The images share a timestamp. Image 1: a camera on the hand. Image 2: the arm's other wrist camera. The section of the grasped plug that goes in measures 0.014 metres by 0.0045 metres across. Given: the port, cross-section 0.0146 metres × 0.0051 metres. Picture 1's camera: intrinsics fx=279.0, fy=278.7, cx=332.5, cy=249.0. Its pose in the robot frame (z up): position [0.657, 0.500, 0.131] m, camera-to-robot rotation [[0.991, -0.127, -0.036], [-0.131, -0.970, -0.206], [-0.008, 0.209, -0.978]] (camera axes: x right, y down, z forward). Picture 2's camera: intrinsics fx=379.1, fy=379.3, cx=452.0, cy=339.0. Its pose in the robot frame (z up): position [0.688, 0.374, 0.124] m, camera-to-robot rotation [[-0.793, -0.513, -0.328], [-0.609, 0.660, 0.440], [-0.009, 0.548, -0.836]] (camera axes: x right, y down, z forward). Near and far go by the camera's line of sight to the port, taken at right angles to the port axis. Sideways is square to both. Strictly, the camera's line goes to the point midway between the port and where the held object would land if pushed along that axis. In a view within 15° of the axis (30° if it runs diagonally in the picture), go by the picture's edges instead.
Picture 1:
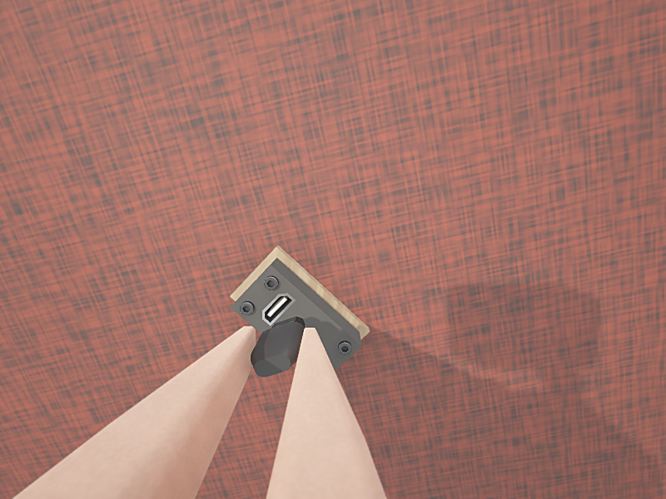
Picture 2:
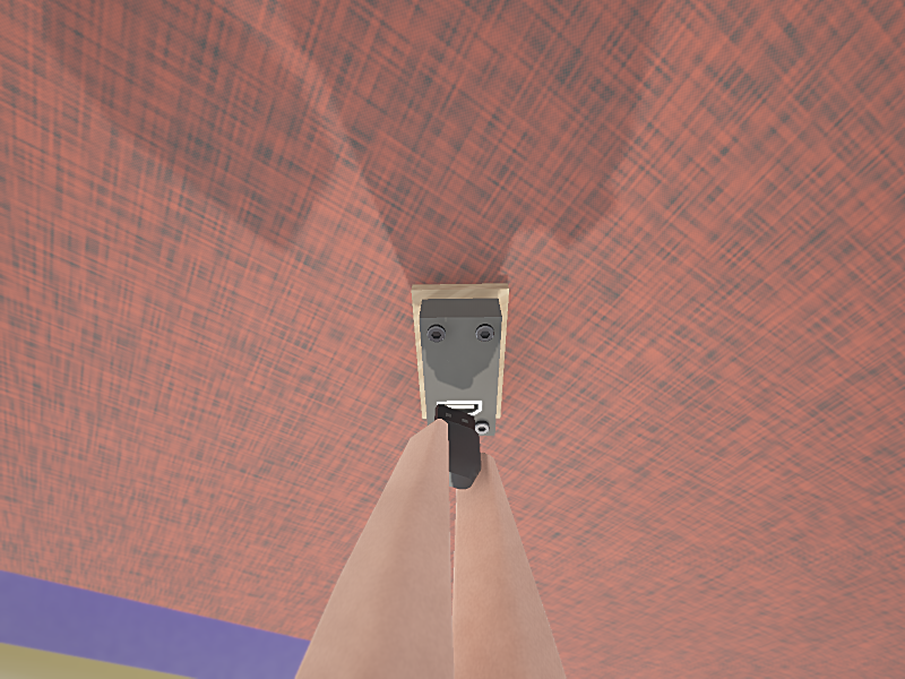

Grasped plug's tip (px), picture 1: [287, 324]
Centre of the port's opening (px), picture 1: [276, 307]
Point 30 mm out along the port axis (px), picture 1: [258, 345]
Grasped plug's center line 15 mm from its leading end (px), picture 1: [280, 344]
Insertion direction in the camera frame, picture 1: [0.01, -0.21, 0.98]
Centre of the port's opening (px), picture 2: [459, 408]
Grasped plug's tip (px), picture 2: [453, 413]
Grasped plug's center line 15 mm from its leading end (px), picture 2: [453, 446]
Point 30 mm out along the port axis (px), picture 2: [460, 475]
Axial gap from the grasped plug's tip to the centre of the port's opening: 9 mm
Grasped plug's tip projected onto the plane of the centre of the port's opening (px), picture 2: [454, 395]
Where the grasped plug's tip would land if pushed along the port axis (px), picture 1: [290, 314]
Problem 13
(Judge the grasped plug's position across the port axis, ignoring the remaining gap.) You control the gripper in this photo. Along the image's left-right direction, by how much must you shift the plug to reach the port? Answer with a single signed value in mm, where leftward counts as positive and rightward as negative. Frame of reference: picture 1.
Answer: +7 mm
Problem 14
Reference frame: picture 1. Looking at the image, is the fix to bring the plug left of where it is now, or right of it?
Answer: The fix is to bring it left.
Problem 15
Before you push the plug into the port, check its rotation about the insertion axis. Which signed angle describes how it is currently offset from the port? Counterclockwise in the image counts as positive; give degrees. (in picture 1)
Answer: -27°
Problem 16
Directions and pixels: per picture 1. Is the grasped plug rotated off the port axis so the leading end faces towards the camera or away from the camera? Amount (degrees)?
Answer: 0 degrees
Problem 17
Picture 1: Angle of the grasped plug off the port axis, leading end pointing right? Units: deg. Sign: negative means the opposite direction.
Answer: 0
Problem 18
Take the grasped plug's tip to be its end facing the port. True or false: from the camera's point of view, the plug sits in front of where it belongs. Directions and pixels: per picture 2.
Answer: True
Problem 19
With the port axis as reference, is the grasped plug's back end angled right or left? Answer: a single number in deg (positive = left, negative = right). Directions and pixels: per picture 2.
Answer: 0
